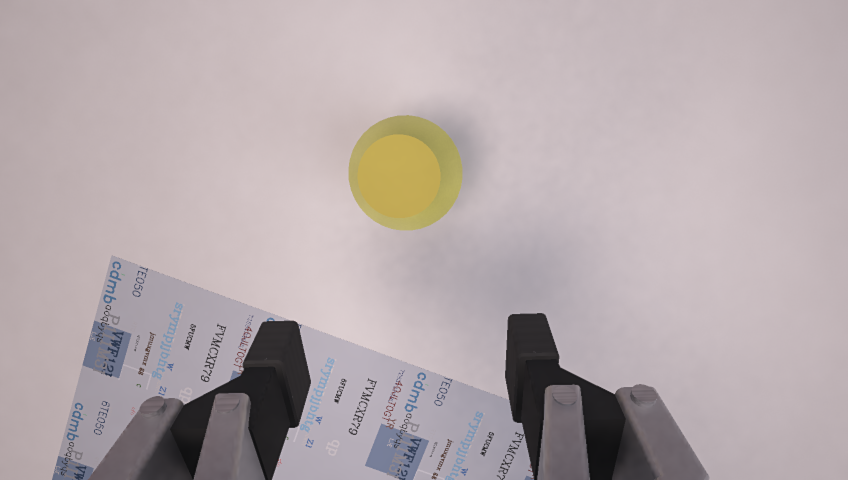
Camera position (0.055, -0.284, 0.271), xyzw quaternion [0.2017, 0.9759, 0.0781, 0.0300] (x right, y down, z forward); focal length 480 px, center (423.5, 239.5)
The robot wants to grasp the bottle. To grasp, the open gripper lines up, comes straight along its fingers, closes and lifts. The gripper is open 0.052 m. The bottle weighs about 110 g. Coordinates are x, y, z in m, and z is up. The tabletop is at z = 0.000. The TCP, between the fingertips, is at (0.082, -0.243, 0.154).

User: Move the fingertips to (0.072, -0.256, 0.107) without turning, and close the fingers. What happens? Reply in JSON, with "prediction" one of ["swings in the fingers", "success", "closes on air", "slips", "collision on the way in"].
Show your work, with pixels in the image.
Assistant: Open fingertips: (351, 256) and (500, 251)
Their height above the table: 0.107 m
Way in: clear.
Between the pads: nothing. They close 0.012 m short of it.
Answer: {"prediction": "closes on air"}
